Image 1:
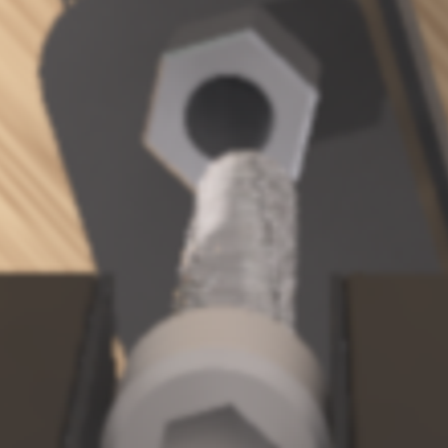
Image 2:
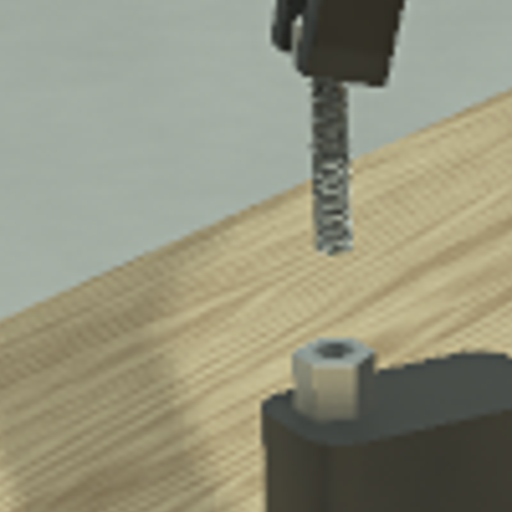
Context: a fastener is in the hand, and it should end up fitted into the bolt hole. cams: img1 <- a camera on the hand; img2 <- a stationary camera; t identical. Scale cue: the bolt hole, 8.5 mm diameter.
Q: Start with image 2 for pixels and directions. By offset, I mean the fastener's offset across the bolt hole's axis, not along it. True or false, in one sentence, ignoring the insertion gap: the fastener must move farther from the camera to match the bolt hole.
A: False, it must not move farther from the camera.
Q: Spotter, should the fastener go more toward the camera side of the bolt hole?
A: Yes
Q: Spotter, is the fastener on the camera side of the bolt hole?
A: No
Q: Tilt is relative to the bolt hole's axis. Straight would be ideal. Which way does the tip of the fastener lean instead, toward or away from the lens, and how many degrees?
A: Toward the lens, 2°
